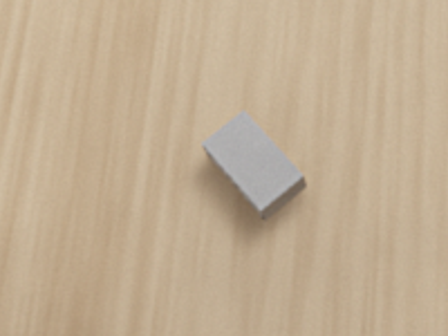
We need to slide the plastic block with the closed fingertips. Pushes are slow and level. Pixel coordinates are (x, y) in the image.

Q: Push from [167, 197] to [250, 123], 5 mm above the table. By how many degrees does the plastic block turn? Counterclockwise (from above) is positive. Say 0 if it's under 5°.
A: -62
